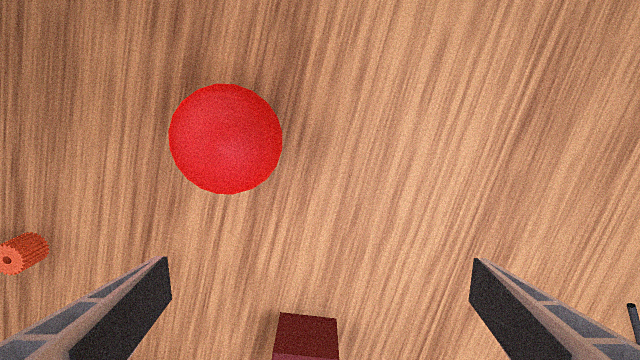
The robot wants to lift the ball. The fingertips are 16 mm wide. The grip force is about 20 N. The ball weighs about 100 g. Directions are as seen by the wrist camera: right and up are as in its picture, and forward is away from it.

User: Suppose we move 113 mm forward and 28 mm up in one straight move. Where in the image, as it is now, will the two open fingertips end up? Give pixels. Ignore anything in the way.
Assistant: (245, 188) and (396, 189)

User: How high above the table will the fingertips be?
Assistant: 25 mm

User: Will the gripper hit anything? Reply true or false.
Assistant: true
